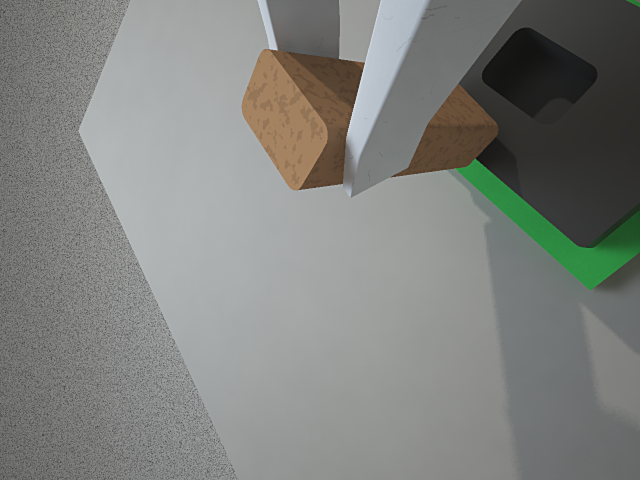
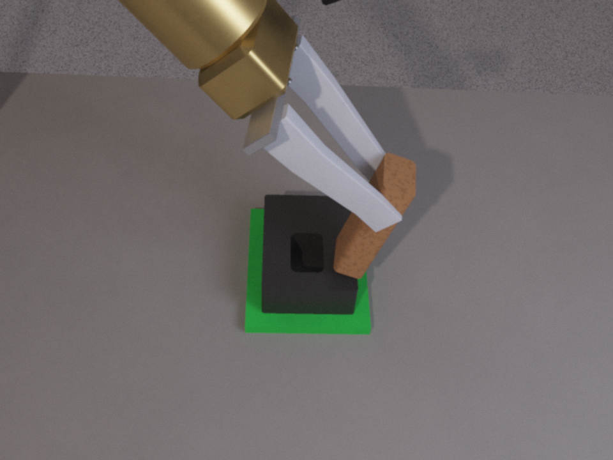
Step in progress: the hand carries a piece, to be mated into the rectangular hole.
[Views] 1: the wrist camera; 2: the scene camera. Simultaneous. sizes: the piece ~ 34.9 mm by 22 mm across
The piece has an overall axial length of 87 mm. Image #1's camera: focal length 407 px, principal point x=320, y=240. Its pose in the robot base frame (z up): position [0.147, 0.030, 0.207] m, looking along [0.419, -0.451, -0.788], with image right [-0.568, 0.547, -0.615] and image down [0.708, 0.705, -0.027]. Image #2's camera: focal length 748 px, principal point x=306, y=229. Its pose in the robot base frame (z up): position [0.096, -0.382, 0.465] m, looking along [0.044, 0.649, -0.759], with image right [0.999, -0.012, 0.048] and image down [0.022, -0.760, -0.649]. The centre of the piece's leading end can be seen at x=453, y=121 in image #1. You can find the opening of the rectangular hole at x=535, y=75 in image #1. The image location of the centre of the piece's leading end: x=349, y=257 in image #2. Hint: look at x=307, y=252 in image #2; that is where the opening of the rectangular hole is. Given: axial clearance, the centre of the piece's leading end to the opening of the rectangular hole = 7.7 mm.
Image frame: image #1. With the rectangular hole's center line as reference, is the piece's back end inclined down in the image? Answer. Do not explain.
Yes
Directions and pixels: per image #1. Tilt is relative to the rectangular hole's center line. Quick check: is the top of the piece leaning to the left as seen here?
Yes.
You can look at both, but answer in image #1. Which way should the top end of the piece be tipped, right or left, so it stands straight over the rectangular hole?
It should be tipped right.
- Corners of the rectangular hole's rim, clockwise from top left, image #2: x=290, y=232, x=322, y=233, x=324, y=272, x=290, y=272
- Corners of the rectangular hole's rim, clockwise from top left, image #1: x=522, y=22, x=604, y=72, x=548, y=130, x=476, y=77
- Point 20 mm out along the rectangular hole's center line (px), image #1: x=523, y=54
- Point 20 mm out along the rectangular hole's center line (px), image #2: x=308, y=234
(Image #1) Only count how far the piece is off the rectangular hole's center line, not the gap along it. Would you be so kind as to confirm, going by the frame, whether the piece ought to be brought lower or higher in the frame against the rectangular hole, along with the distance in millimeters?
Higher, 13.7 mm
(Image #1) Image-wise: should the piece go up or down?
Up
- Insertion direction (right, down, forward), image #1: [0.62, 0.03, 0.79]
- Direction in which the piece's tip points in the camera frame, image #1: [0.74, -0.19, 0.64]
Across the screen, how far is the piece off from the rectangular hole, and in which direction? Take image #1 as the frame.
28.3 mm to the left
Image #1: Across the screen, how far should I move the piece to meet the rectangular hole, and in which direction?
28.3 mm to the right
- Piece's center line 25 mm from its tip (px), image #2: x=362, y=235
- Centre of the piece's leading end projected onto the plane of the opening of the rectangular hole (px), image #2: x=348, y=263
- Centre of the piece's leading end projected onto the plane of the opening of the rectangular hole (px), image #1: x=460, y=125
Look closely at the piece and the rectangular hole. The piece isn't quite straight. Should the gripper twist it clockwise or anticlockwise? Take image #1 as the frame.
anticlockwise
